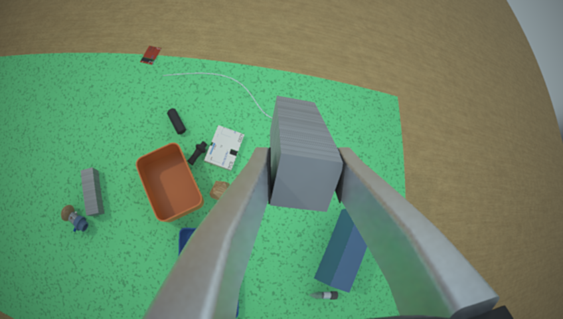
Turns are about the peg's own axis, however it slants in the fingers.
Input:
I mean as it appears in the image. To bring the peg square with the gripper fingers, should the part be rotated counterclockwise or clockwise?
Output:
counterclockwise
